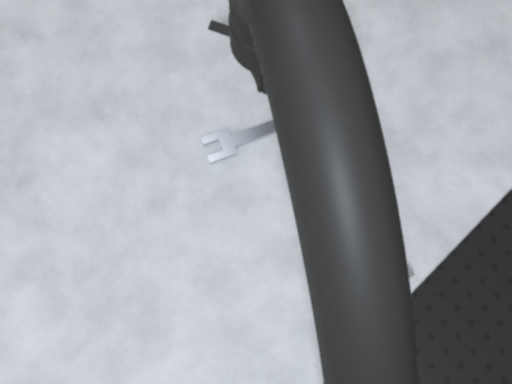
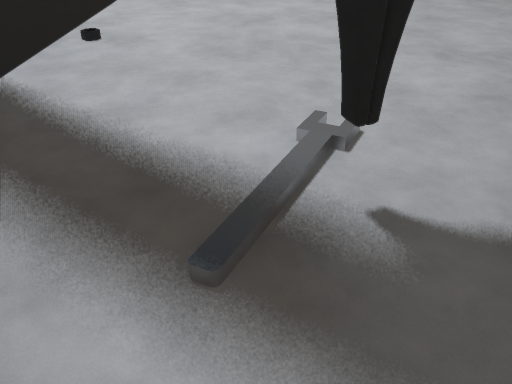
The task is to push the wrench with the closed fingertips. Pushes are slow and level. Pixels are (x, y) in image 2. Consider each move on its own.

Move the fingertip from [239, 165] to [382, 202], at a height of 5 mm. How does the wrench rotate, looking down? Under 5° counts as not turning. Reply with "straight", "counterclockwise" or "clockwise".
counterclockwise

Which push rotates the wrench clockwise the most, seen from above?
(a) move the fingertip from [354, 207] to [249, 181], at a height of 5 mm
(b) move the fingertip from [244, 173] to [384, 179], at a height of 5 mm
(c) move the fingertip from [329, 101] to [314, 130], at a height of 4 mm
(a)

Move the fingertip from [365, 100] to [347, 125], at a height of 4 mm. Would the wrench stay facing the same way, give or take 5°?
Yes

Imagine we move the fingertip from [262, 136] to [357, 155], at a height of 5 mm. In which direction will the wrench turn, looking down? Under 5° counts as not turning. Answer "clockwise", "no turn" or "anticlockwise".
clockwise

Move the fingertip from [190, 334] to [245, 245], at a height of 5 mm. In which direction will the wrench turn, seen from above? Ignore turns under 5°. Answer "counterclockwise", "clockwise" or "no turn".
no turn

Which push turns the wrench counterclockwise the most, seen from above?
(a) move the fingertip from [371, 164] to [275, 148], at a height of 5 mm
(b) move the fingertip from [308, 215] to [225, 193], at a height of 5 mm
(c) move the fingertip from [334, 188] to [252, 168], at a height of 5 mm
(a)
